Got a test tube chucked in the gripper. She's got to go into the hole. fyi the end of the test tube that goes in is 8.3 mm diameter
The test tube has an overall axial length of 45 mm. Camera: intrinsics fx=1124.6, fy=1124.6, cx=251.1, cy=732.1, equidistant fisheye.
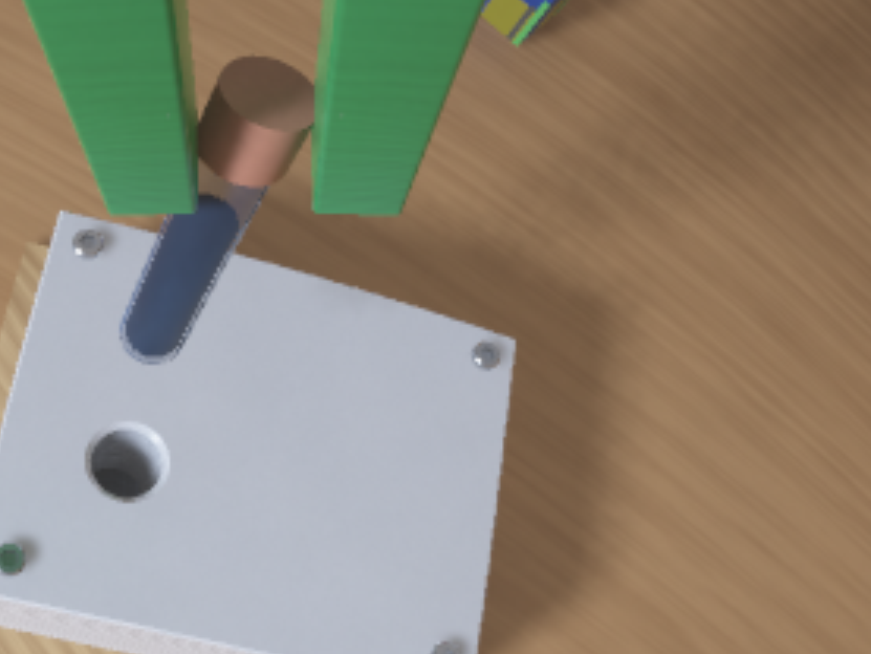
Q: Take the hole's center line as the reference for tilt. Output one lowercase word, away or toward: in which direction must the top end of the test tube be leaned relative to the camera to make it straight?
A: toward

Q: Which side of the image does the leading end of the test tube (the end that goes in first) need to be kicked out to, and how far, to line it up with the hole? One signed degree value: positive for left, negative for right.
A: -2°

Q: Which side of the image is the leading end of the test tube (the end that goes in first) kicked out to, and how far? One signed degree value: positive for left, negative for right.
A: 2°

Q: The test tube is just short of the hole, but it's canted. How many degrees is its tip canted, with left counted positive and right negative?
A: +2°

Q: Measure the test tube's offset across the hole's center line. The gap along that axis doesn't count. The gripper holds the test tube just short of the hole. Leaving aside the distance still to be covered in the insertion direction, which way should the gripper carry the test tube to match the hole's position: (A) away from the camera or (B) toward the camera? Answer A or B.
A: B

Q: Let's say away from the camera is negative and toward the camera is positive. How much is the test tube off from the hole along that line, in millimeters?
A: -7.5 mm

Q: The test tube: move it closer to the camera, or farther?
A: Closer

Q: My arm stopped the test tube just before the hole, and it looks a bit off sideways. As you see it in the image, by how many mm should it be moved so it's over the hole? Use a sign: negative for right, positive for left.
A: -3.6 mm

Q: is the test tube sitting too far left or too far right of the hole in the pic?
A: too far left

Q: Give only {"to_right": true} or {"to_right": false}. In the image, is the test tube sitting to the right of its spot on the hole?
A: {"to_right": false}
